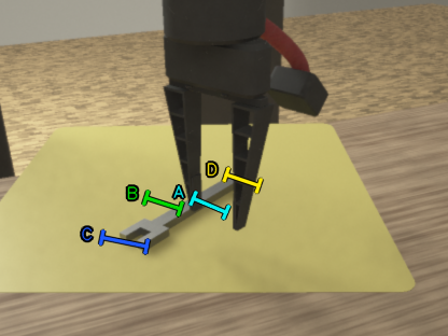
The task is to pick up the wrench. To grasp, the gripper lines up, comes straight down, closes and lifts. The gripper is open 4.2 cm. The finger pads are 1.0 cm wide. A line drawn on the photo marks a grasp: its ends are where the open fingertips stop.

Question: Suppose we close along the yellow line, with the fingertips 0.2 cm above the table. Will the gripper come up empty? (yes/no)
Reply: no
